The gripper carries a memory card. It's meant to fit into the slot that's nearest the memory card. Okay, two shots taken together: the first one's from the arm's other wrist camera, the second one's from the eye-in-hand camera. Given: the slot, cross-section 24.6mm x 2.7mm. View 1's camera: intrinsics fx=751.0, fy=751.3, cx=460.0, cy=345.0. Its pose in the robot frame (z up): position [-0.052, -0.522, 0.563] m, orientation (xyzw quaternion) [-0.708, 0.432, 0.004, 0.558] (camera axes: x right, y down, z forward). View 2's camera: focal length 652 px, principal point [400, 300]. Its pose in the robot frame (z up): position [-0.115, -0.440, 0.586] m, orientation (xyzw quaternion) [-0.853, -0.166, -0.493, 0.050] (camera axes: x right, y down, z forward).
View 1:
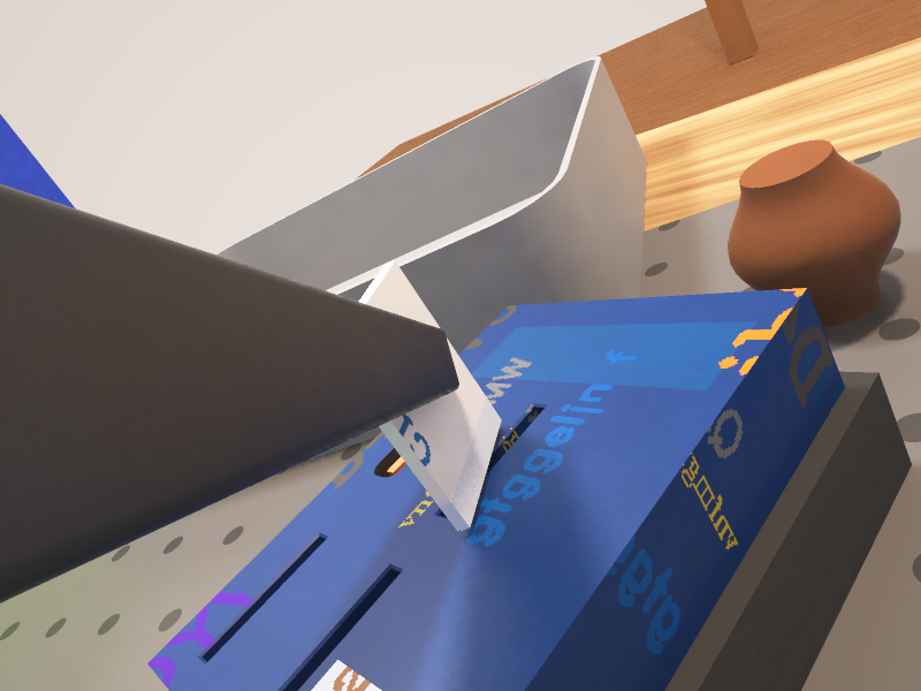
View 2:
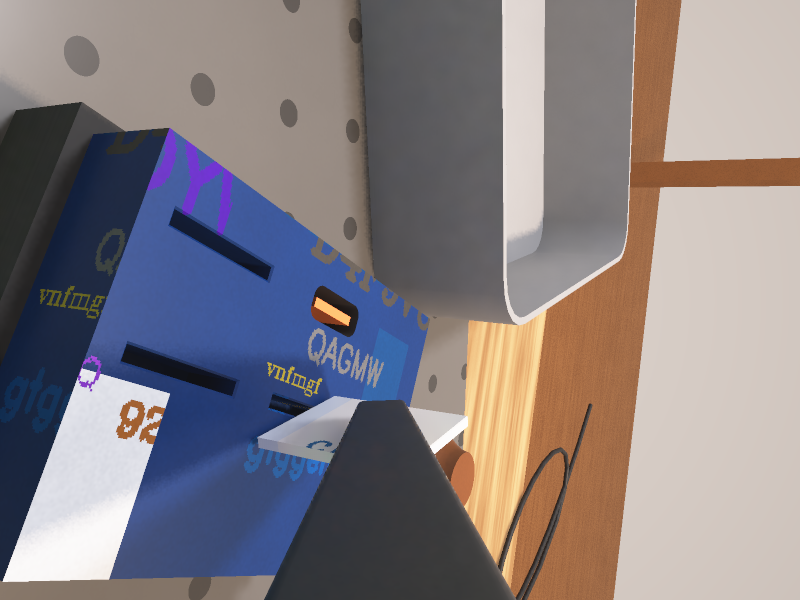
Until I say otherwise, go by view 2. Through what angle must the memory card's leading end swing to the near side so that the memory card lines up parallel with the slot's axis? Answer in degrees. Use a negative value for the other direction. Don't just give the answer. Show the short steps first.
Leading end at [298, 419]
30 mm back along its center line: [429, 443]
If it were straight, that would be at [429, 448]
The difference has a component of 1.2 px to the near side
At about 2.49 px/mm, that's 1.2 / 2.49 = 0.5 mm
Its rear end leans asin(0.5 / 30) = 1° that way, so its leading end points to the far side
So: 1
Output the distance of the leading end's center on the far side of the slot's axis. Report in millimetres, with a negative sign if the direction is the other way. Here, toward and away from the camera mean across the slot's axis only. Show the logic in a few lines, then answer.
View 2: leading end at [298, 419], slot at [308, 413]
View 1: leading end at [482, 471], slot at [493, 457]
Let g be the gap along the axis, d the offset away from view 2's camera, and s the offset downward in view 2
s ≈ 1.7 mm
In view 2 it looks -1.6 mm out along the axis: 0.8 g + 0.6 d = -1.6
In view 1 it looks -2.6 mm across the axis (right is positive): 0.85 d + 0.52 s = -2.6
Solving: g = 1.1 mm, d = -4.1 mm
So: -4.1
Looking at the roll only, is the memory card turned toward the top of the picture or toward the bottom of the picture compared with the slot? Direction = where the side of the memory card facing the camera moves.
down
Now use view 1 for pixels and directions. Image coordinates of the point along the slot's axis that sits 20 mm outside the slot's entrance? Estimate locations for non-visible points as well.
[428, 356]
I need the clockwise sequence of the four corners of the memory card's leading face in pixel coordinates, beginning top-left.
[491, 424], [502, 420], [470, 528], [458, 532]
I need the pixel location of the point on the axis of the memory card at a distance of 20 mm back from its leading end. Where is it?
[410, 369]
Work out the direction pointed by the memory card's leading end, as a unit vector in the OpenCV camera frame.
[0.52, 0.78, 0.36]
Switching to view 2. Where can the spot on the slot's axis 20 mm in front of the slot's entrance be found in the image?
[390, 430]
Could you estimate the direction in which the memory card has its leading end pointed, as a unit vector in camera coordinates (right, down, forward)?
[-0.85, -0.05, 0.52]
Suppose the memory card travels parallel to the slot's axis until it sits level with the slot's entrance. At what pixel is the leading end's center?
[294, 418]
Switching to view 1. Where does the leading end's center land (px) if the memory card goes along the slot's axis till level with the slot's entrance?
[485, 477]
